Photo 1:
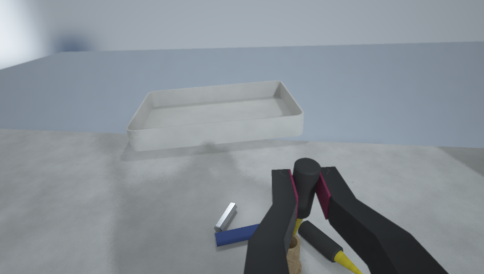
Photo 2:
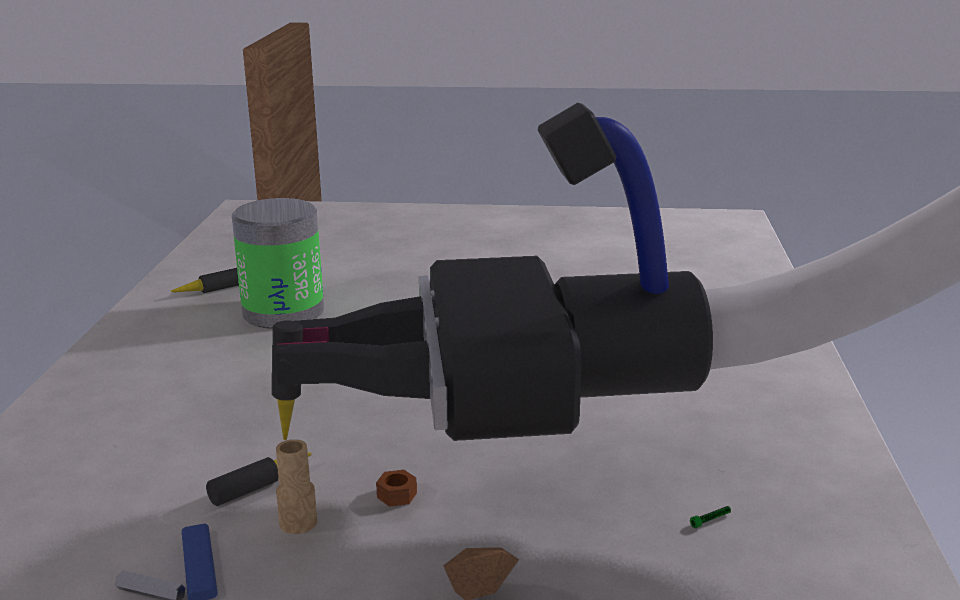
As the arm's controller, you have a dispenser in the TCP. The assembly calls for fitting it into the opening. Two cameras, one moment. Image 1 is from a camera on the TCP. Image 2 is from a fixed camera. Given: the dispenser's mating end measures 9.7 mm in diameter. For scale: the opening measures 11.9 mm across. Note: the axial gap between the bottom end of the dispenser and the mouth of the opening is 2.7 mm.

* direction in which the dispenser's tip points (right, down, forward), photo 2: [-0.08, 0.95, 0.31]
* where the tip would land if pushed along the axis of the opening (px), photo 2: (285, 443)
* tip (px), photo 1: (293, 234)
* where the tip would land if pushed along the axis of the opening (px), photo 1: (293, 237)
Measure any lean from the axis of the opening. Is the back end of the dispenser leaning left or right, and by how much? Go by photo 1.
Right, 5°
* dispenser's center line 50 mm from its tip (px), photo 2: (287, 347)
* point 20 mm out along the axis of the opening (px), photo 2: (288, 412)
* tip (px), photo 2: (285, 439)
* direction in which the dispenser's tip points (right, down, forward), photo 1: [-0.02, 0.82, 0.57]
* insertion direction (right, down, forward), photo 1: [0.06, 0.87, 0.48]
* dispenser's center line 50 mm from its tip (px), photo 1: (304, 180)
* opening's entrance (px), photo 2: (291, 447)
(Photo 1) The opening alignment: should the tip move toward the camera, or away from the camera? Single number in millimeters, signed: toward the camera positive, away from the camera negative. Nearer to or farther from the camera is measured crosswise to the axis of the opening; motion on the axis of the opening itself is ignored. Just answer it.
3.9
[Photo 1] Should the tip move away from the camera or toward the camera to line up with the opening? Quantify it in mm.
toward, 3.9 mm
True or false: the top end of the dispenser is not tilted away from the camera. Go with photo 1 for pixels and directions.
True
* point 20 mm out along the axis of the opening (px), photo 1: (289, 219)
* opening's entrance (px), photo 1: (288, 241)
